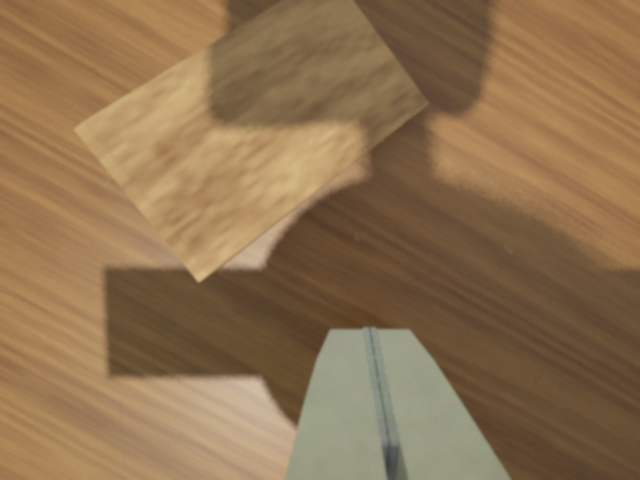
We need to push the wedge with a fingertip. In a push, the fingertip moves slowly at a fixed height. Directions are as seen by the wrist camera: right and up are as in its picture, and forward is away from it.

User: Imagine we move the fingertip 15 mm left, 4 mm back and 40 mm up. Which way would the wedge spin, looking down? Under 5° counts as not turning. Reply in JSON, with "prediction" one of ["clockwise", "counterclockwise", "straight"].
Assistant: {"prediction": "counterclockwise"}

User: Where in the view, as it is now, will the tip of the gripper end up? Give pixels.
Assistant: (295, 148)
